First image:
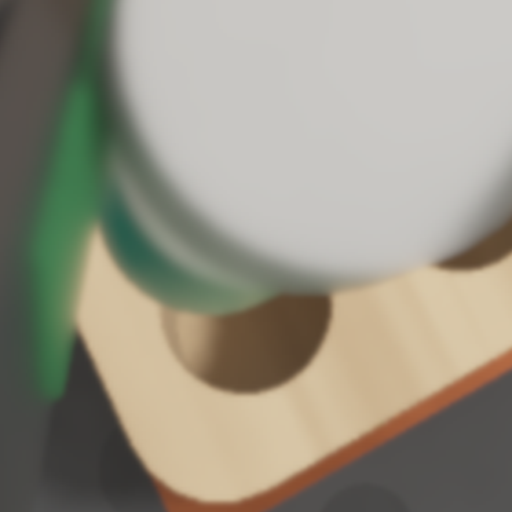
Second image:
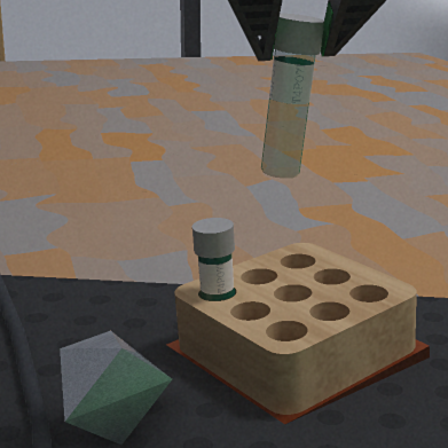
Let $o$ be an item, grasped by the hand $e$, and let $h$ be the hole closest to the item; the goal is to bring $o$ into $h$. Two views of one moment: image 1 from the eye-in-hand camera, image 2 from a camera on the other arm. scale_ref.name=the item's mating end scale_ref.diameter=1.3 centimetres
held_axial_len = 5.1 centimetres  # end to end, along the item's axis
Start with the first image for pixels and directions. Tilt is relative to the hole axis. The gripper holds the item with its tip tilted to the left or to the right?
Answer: The tip is tilted to the left.
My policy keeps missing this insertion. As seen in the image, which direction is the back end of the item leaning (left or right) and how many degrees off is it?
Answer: Right, 9.0 degrees
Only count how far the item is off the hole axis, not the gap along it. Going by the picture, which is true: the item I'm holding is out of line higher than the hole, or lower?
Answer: higher
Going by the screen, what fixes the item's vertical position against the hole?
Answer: Bring it lower
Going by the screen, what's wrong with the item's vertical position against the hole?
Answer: It's high
